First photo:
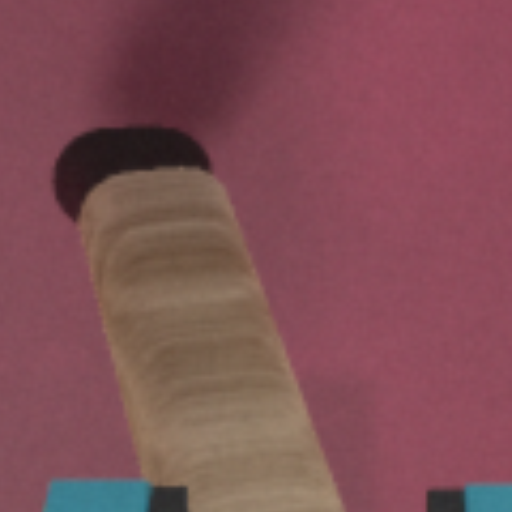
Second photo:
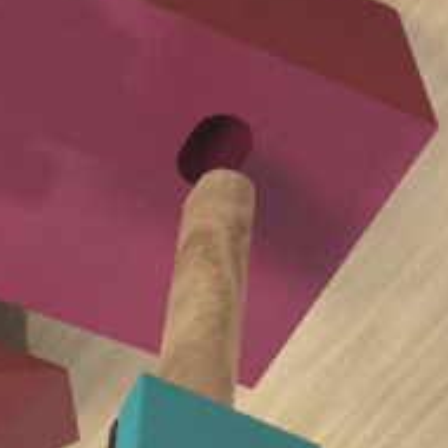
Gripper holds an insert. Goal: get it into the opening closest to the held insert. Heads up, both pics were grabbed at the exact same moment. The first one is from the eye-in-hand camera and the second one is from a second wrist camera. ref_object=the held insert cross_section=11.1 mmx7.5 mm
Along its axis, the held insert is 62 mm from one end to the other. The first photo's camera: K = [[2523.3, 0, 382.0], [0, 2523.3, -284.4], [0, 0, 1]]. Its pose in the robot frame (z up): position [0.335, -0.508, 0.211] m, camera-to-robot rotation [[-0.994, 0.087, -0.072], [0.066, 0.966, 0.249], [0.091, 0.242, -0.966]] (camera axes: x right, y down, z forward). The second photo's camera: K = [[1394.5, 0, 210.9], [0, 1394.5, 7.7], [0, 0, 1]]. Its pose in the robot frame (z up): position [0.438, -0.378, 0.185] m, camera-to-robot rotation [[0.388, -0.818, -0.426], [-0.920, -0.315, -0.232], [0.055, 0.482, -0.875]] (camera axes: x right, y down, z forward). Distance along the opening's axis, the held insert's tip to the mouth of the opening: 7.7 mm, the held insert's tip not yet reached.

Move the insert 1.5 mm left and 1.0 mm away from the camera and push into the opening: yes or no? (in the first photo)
No. Swing the insert's tail end 9° left and 5° toward the camera, pivoting on its tip. Then make that move, and guide it straight in.
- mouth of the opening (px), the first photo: (133, 179)
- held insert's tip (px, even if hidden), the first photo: (153, 211)
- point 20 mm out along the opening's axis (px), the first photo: (131, 302)
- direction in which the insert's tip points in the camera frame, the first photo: [-0.24, -0.32, 0.92]
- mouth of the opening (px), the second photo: (215, 151)
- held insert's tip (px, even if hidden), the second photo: (219, 197)
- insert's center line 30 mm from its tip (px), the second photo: (196, 378)
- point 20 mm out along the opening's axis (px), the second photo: (224, 246)
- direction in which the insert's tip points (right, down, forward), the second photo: [0.09, -0.56, 0.82]
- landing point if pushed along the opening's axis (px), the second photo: (216, 162)
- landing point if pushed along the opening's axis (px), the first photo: (152, 167)
